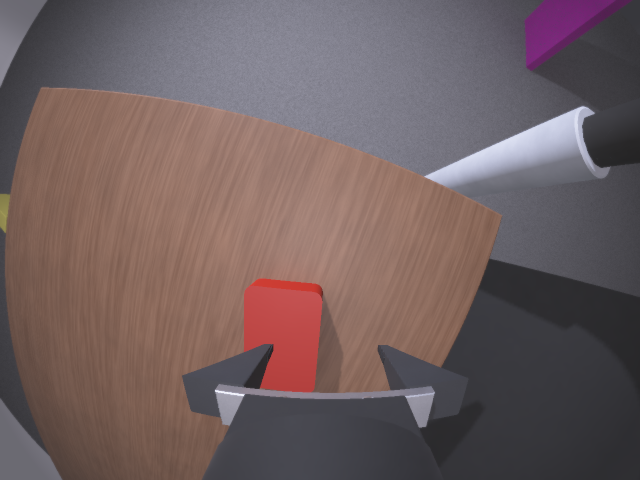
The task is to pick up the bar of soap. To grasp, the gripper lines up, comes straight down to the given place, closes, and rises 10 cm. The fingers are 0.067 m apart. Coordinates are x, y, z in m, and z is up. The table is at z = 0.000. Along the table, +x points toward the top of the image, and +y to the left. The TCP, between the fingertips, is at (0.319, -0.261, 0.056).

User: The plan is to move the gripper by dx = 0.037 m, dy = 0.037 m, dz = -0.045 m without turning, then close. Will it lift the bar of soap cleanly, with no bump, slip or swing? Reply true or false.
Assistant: false

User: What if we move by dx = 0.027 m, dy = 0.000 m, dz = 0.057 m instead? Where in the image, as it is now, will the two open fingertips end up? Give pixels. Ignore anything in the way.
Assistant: (244, 349) and (405, 351)

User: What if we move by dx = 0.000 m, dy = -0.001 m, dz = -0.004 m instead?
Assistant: (275, 344) and (377, 344)

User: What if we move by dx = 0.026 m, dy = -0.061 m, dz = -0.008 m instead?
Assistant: (368, 306) and (460, 301)

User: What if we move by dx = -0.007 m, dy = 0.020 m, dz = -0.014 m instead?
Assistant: (251, 344) and (345, 348)
